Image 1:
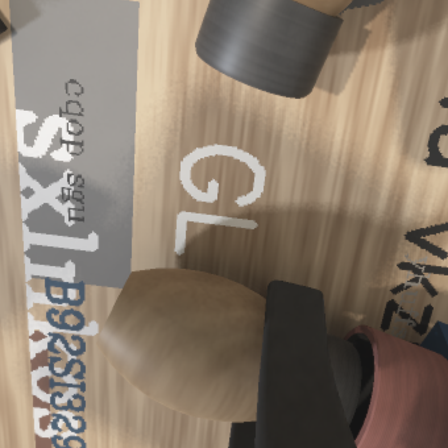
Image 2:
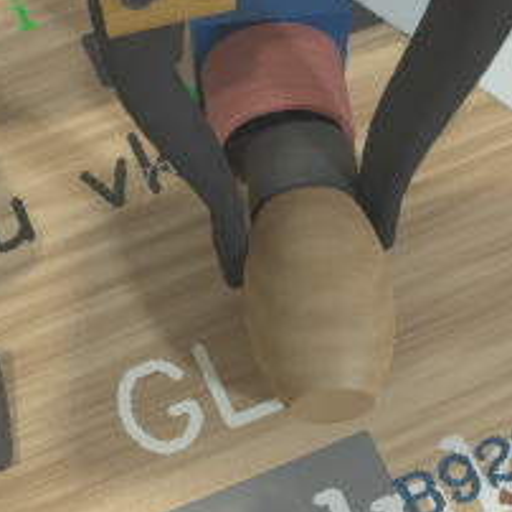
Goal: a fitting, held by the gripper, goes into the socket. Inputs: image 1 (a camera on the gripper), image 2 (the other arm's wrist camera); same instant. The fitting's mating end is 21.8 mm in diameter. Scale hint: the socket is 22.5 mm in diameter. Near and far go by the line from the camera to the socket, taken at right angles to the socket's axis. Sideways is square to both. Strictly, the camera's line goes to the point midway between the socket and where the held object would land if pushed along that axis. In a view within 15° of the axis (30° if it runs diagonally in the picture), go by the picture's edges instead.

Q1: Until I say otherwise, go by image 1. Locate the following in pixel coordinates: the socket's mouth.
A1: (346, 389)
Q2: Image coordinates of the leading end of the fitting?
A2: (338, 392)
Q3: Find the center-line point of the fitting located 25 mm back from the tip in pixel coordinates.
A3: (238, 354)
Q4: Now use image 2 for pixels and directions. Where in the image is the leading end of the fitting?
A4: (299, 152)
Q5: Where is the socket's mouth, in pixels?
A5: (283, 147)
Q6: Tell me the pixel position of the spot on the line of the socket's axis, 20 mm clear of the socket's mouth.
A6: (297, 236)
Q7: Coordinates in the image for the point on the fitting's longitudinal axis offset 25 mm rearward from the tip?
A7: (314, 263)
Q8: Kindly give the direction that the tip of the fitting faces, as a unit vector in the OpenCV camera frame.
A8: [-0.09, -0.88, 0.47]
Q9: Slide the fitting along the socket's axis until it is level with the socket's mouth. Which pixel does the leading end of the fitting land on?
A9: (299, 150)
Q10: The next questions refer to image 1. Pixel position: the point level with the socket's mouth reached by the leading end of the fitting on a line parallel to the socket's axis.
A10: (339, 392)
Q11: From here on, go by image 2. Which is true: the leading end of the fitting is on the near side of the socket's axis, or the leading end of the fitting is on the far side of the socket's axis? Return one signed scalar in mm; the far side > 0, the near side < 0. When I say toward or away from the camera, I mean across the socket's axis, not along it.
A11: 1.8
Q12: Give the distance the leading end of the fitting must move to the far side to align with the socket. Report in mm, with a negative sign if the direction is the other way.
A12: -1.8
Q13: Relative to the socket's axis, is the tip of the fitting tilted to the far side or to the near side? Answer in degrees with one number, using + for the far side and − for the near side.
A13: 1
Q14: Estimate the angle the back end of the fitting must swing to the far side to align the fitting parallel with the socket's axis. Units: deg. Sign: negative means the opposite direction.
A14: 1
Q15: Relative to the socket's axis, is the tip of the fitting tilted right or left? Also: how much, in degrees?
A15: Right, 1 degree
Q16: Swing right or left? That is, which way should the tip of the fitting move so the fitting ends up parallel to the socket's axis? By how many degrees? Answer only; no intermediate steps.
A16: Left, 1 degree
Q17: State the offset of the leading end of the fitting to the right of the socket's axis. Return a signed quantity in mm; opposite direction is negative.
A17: 2.8
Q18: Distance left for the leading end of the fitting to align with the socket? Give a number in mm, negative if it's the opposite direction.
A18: 2.8
